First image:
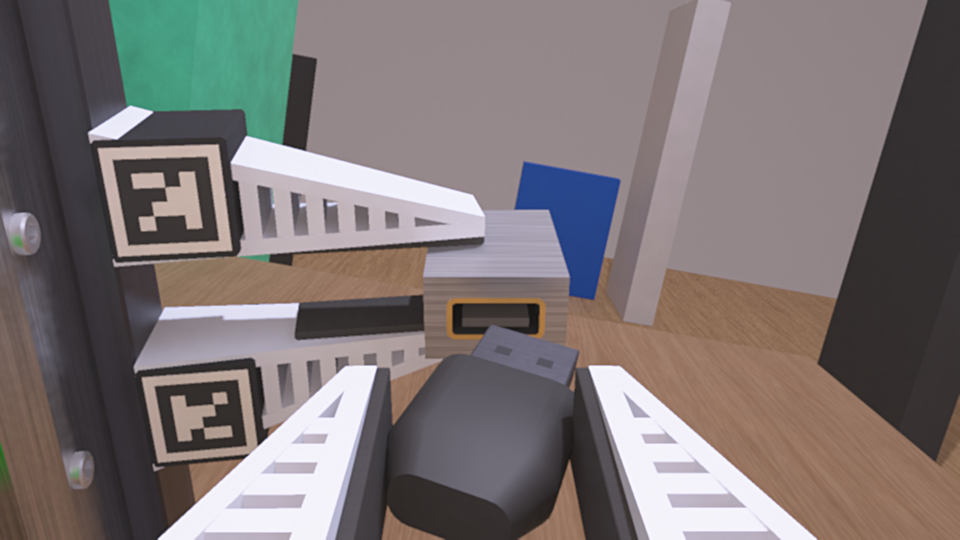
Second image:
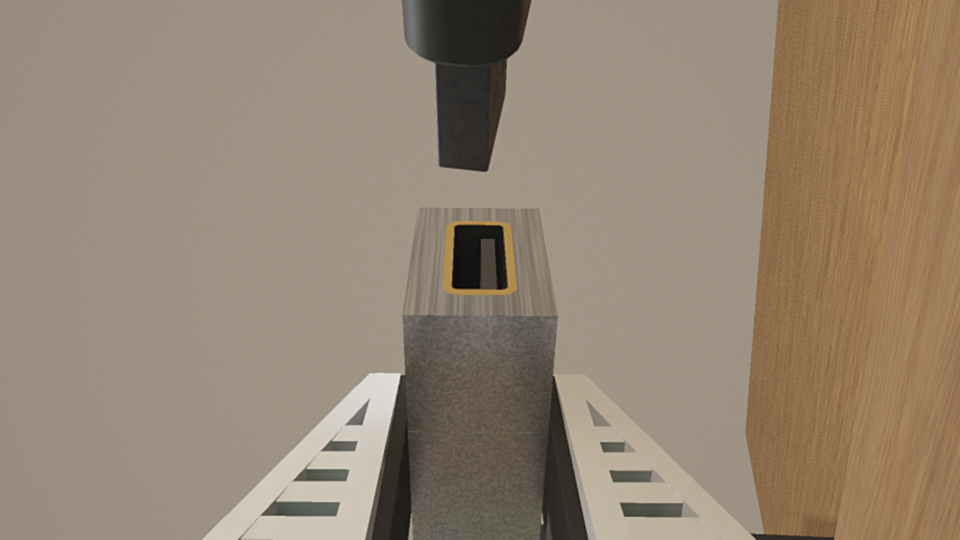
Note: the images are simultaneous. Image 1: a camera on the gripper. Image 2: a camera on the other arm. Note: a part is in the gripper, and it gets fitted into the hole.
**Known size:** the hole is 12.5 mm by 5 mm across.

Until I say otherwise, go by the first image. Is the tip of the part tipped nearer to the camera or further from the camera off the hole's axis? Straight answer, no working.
Further

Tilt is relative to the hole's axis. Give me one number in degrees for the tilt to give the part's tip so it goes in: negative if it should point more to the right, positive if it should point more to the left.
+17°

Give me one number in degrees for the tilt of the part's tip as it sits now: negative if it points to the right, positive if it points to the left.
-17°

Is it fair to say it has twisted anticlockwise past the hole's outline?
No

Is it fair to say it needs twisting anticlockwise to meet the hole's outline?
Yes

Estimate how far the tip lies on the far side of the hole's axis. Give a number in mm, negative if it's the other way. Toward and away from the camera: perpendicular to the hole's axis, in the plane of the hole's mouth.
-0.2

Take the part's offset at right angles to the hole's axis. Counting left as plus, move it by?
4.4 mm

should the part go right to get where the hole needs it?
no

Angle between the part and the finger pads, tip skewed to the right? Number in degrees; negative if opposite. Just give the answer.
18

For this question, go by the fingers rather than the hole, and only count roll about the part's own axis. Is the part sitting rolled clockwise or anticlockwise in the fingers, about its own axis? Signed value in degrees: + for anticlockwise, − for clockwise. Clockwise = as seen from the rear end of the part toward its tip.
-9

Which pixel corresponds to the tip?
(531, 351)

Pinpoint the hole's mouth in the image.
(495, 319)

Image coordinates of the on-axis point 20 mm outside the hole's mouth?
(500, 392)

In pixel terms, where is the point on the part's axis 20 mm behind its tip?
(487, 437)

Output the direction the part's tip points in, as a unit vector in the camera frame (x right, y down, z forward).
[0.30, -0.35, 0.89]

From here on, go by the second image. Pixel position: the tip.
(473, 129)

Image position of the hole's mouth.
(479, 255)

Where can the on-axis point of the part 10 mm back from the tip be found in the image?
(474, 32)

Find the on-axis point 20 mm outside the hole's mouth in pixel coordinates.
(482, 42)

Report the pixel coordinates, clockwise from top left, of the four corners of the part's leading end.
(460, 90), (505, 94), (487, 174), (437, 168)

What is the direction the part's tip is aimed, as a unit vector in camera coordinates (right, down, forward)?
[-0.01, 0.67, 0.75]

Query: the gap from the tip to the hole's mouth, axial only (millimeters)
11.0

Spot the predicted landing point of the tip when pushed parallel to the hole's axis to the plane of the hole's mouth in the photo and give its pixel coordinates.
(472, 233)

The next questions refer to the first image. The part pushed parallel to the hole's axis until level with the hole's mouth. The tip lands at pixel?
(526, 314)
